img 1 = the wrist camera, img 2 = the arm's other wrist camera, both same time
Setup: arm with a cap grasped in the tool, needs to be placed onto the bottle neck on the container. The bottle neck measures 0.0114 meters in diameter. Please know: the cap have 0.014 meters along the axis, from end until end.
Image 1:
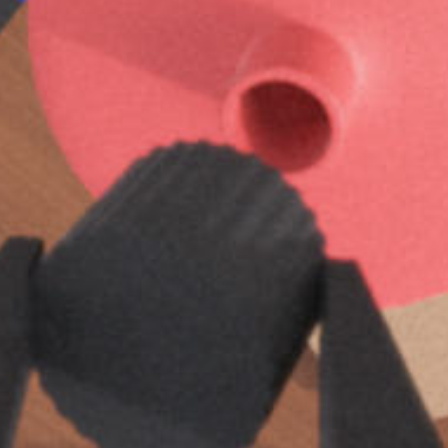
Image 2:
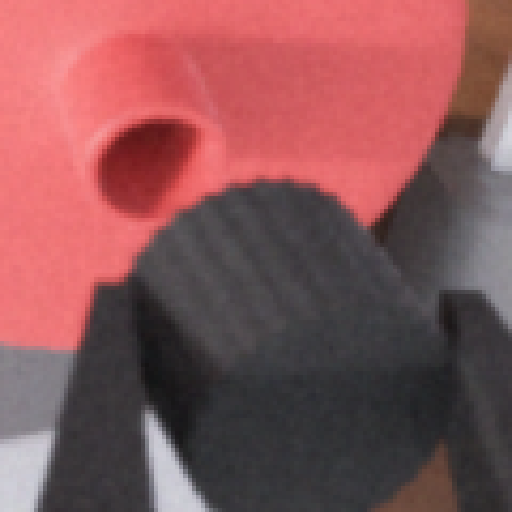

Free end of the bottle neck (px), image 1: [280, 127]
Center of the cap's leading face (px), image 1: [215, 250]
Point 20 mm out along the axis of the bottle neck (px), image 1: [236, 253]
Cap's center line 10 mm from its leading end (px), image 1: [164, 323]
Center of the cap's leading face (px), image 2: [241, 290]
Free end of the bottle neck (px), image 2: [156, 168]
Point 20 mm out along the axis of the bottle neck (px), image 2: [218, 342]
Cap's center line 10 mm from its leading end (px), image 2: [302, 386]
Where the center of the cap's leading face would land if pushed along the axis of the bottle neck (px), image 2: [185, 145]
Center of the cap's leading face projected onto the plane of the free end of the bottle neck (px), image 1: [256, 144]
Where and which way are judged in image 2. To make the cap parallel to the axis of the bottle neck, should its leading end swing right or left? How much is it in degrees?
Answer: 8 deg right
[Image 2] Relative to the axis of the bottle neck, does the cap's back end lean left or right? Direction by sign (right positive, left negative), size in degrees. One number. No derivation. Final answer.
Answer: +8
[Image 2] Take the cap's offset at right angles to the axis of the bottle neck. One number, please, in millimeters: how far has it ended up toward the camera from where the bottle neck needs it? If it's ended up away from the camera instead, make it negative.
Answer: +1.1 mm
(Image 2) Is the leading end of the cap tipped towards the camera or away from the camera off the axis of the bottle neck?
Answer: Towards
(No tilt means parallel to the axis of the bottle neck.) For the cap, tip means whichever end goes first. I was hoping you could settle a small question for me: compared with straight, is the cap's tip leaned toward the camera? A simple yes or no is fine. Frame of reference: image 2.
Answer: Yes
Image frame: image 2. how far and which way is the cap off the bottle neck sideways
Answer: 2.7 mm right
